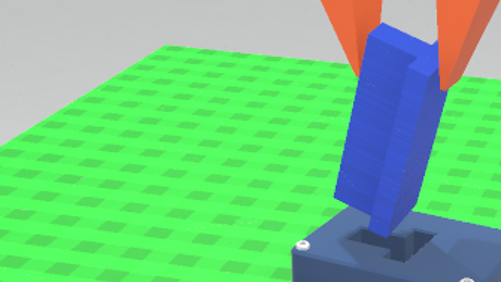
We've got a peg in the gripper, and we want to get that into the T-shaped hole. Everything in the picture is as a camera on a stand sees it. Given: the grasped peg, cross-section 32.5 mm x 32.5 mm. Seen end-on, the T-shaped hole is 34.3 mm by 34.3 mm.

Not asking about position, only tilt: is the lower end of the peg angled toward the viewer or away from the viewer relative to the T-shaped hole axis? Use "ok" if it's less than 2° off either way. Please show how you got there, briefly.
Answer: If it were straight, the peg would be seen about 67° from end-on
It's seen about 53° from end-on
Its rear end leans 67 - 53 = 14° toward the viewer, so its lower end points away from the viewer
=> Away
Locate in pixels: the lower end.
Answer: (370, 205)
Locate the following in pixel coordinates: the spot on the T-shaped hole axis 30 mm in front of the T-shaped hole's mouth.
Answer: (387, 178)
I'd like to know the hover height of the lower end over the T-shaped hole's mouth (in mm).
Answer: 14.7 mm
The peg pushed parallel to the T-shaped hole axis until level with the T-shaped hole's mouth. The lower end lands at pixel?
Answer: (370, 235)
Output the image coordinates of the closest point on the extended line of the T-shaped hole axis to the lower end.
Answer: (387, 210)
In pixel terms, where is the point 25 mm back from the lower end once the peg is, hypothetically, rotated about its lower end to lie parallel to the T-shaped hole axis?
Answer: (370, 153)
